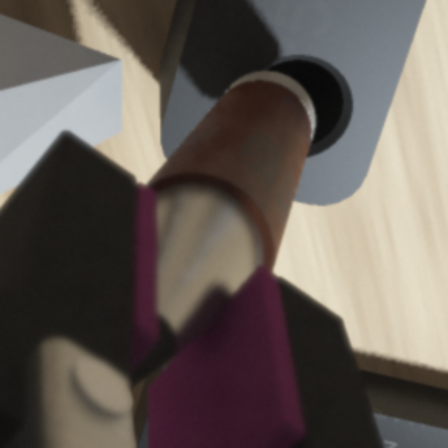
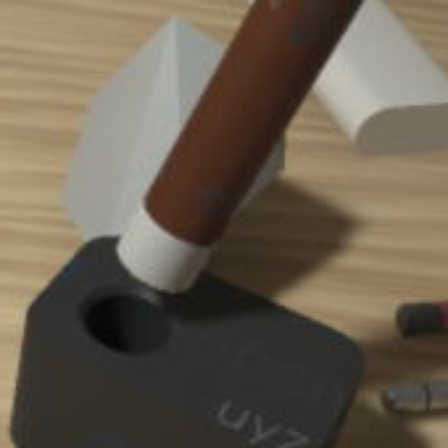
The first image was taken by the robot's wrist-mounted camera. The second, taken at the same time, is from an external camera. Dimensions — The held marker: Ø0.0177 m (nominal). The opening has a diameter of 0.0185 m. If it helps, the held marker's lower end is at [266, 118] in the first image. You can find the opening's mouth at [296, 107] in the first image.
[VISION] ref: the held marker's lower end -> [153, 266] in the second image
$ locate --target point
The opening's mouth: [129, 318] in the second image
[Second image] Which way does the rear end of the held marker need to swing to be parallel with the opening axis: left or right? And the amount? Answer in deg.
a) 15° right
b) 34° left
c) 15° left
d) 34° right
c

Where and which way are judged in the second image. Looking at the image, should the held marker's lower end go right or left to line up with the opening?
left

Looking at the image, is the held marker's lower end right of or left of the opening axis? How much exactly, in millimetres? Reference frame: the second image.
2.6 mm right

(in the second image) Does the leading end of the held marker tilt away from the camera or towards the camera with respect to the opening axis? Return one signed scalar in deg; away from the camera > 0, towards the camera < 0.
-9

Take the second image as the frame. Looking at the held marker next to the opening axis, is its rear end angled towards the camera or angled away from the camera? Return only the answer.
away

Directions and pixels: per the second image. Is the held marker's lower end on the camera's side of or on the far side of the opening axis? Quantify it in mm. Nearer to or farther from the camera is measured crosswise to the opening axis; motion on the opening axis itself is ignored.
6.4 mm to the far side

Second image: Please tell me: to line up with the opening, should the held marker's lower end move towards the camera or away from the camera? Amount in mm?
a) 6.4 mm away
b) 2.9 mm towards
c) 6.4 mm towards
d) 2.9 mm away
c
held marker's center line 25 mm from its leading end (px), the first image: [253, 142]
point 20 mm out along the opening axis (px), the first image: [308, 153]
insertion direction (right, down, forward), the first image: [0.00, -0.37, 0.93]
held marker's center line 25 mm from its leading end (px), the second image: [208, 173]
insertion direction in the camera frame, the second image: [-0.12, 0.75, 0.65]
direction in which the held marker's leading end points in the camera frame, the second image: [-0.40, 0.75, 0.52]
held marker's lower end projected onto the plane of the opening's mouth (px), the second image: [145, 301]
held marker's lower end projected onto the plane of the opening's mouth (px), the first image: [262, 97]

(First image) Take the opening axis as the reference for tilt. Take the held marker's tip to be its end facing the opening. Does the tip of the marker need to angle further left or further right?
Further left
